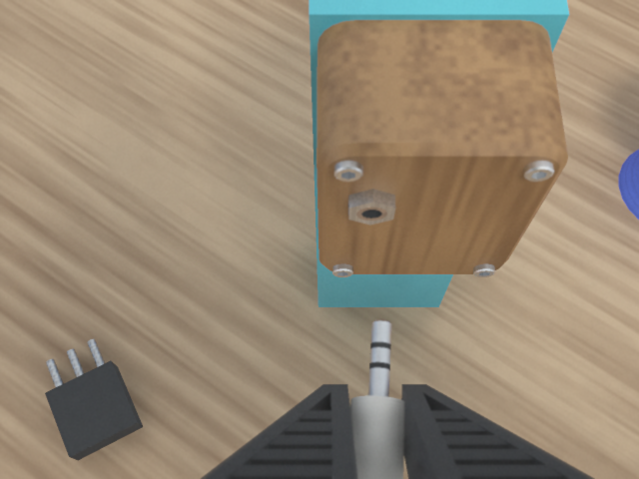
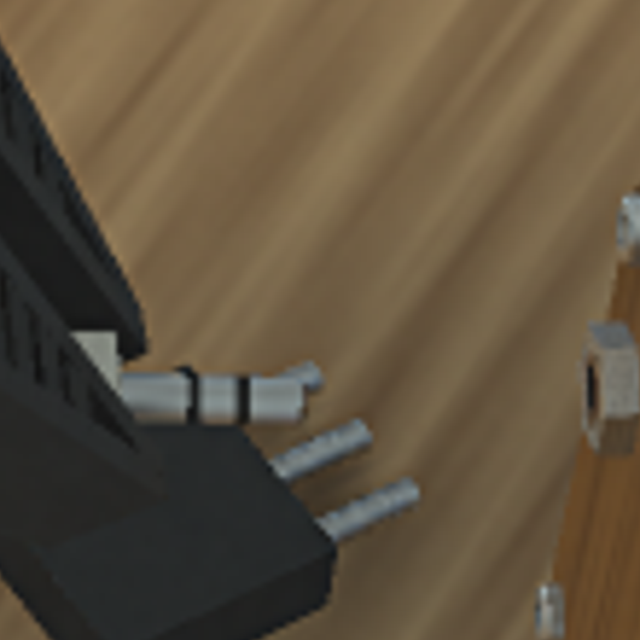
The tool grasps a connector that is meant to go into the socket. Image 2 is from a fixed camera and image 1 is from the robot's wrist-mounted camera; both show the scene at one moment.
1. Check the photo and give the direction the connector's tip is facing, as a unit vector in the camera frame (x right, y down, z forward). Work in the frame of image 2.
[1.00, 0.04, 0.01]
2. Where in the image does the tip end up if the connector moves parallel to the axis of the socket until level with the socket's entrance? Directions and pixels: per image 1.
[378, 212]
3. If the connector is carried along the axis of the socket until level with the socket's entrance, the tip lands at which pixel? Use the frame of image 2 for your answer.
[595, 396]
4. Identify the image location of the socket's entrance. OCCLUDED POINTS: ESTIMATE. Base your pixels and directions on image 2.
[591, 389]
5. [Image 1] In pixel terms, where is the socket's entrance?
[371, 213]
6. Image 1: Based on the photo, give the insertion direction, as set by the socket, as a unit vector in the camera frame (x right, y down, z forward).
[0.00, -0.92, 0.40]
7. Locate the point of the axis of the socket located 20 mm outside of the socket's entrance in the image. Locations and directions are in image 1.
[374, 316]
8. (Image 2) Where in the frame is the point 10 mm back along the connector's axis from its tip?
[167, 397]
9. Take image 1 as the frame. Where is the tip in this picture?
[381, 321]
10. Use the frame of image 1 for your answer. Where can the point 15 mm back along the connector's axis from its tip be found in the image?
[378, 407]
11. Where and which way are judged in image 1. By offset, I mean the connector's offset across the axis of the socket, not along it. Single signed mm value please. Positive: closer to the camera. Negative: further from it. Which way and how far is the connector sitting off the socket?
0.7
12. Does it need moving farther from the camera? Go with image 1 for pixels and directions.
Yes.
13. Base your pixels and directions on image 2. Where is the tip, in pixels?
[305, 402]
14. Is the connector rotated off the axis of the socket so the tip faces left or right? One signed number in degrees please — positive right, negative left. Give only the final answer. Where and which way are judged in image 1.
4
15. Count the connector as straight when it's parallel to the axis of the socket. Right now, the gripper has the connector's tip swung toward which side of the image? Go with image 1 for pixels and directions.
Right
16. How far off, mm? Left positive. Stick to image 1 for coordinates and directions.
-1.2 mm
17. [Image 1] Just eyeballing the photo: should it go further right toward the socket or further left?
It should go further left.
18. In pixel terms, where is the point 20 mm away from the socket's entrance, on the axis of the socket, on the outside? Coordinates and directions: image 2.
[318, 395]
